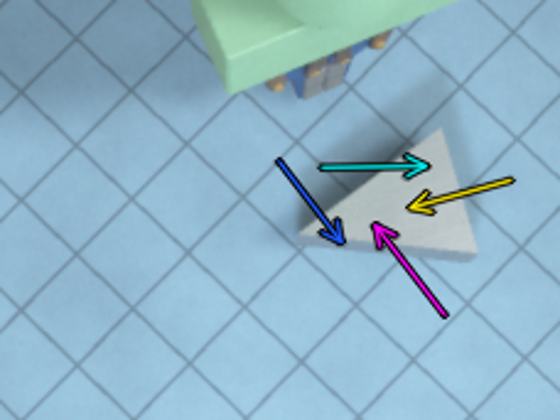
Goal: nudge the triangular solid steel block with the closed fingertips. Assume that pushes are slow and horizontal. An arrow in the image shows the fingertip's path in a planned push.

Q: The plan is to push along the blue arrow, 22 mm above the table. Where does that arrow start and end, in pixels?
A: From [279, 161] to [341, 242]

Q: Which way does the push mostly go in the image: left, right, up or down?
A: down

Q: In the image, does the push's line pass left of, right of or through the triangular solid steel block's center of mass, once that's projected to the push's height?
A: Left of it

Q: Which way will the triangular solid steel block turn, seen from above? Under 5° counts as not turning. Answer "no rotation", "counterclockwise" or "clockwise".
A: counterclockwise
